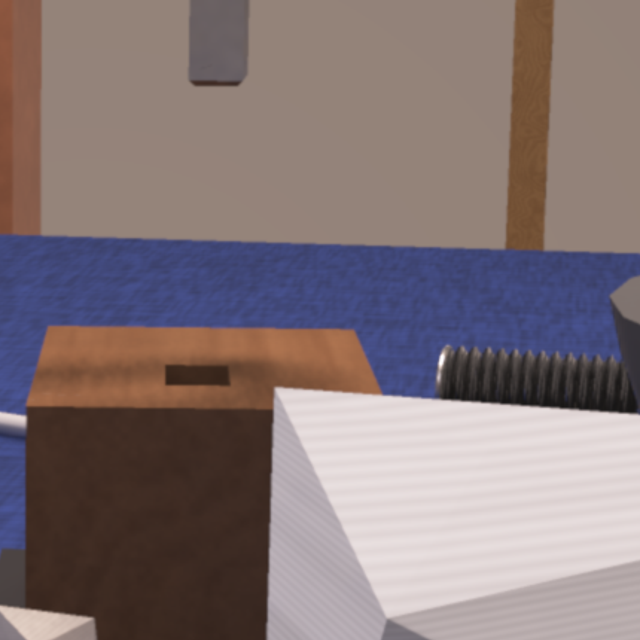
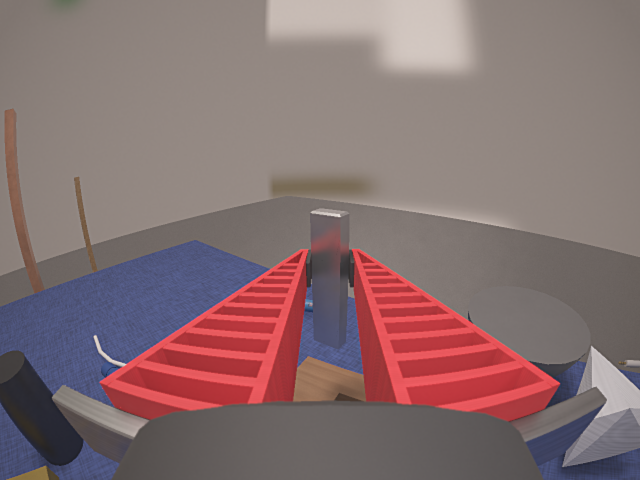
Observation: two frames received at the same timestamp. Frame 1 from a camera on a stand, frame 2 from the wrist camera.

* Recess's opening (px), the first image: (197, 375)
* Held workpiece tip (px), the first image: (218, 83)
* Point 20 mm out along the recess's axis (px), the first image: (199, 253)
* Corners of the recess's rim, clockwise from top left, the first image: (164, 364), (228, 365), (230, 385), (164, 385)
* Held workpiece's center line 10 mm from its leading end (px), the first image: (219, 22)
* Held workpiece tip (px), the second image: (329, 342)
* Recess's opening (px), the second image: (348, 402)
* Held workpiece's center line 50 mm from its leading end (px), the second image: (329, 265)
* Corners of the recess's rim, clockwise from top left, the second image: (339, 392), (364, 401), (358, 412), (332, 402)
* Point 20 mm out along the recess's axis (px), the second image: (349, 383)
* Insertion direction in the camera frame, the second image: [0.02, 0.95, 0.31]
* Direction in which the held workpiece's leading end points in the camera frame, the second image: [0.02, 0.95, 0.31]
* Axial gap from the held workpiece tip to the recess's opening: 46.4 mm
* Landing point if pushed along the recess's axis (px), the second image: (329, 391)
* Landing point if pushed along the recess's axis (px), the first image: (213, 358)

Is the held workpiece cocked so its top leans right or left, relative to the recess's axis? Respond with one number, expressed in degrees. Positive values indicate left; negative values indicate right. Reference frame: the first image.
0

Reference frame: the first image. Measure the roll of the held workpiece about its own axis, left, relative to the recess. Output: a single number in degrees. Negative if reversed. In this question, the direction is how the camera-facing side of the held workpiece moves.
+4

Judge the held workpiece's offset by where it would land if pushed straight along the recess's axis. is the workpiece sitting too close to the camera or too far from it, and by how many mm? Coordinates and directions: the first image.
too far from the camera, 15.7 mm

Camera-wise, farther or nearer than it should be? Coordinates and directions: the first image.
Farther

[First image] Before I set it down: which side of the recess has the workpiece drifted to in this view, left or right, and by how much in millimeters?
Right, 2.7 millimeters

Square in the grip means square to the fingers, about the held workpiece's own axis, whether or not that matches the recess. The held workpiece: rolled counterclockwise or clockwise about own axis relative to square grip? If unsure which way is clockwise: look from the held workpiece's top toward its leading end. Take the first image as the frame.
Clockwise

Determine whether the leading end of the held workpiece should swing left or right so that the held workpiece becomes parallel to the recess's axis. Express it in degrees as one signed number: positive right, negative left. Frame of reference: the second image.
0
